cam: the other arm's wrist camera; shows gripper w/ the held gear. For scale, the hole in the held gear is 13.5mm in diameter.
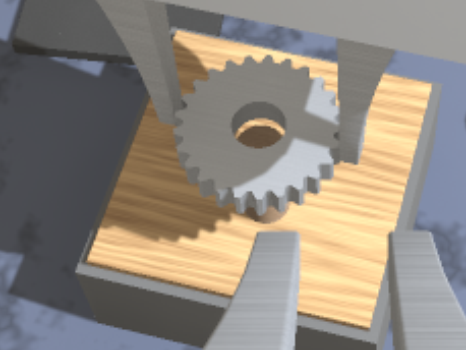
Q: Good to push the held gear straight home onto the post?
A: Yes. It's lined up and straight, so slide it straight on.
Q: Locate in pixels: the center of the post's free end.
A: (260, 146)
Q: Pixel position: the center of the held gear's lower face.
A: (260, 141)
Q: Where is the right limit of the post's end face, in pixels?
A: (285, 143)
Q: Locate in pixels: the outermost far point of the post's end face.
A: (258, 125)
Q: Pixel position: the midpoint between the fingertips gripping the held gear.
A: (260, 136)
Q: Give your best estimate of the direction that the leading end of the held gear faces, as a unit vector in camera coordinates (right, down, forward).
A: [-0.01, 0.48, 0.87]
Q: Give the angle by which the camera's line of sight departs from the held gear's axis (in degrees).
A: 31°
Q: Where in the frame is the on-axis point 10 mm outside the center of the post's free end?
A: (258, 125)
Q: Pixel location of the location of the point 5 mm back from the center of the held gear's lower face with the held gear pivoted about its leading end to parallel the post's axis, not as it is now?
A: (259, 131)
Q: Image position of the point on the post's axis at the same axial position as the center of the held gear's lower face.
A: (259, 140)
